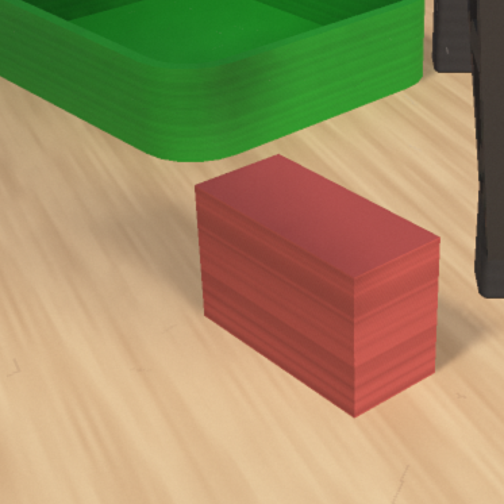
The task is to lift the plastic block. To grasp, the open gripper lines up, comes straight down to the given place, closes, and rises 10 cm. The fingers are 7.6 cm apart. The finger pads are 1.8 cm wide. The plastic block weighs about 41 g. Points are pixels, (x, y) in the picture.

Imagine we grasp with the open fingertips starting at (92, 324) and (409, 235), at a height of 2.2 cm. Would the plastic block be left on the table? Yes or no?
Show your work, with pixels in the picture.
Way in: clear.
The fingers overlap it by 1.3 cm from their tips.
Width at the pads: 2.4 cm
Once gripped, the pads press on it head-on.
Weight: about 41 g
Center of mass: (314, 279), 0.0 cm horizontally from the middle of where it's gripped
The pads can hold that.
Answer: No
